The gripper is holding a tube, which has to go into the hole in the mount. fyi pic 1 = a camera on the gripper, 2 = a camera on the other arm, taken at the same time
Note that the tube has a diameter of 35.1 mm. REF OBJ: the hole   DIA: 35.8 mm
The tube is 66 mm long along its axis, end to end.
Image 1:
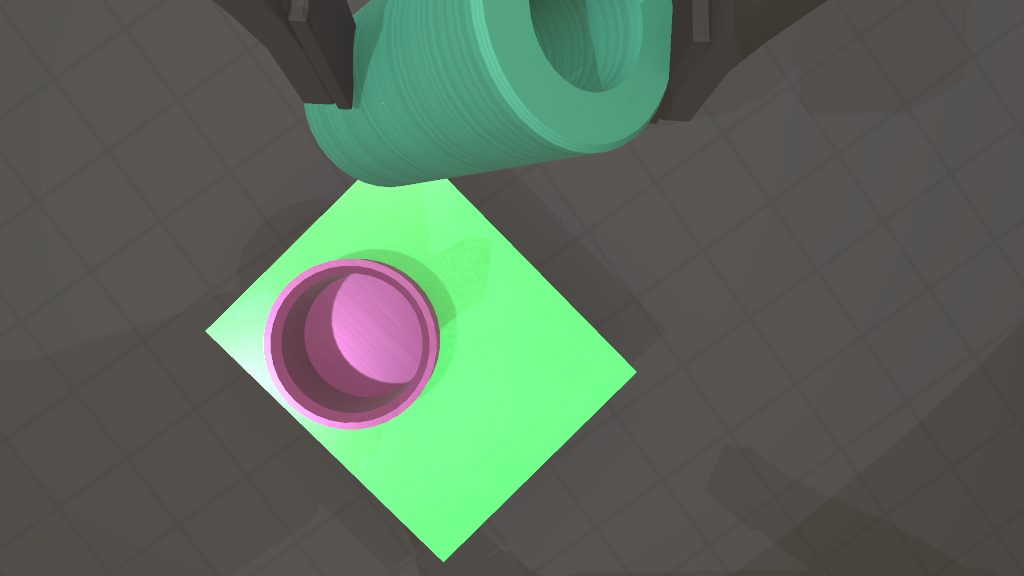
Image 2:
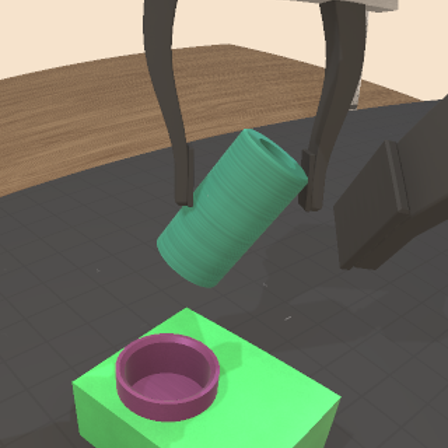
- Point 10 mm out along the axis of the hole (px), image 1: (340, 350)
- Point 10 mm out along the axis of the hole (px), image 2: (168, 347)
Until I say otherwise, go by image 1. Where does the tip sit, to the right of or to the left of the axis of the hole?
Right
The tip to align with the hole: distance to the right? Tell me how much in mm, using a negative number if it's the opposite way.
-12.1
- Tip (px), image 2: (188, 260)
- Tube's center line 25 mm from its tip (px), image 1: (438, 82)
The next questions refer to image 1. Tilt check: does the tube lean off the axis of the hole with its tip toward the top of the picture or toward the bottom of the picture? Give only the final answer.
Up
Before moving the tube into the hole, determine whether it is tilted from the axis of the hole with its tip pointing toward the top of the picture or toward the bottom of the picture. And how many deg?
Up, 2°
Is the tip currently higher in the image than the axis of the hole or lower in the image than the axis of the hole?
Higher
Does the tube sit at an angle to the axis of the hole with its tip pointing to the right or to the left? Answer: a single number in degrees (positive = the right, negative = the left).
-33
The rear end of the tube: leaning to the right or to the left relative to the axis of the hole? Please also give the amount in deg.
Right, 33°
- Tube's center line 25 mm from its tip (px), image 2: (220, 222)
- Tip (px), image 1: (384, 106)
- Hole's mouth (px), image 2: (167, 366)
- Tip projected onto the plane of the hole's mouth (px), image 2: (186, 290)
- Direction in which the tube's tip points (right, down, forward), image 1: [-0.57, -0.07, 0.82]
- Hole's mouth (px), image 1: (350, 344)
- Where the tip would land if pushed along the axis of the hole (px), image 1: (397, 124)
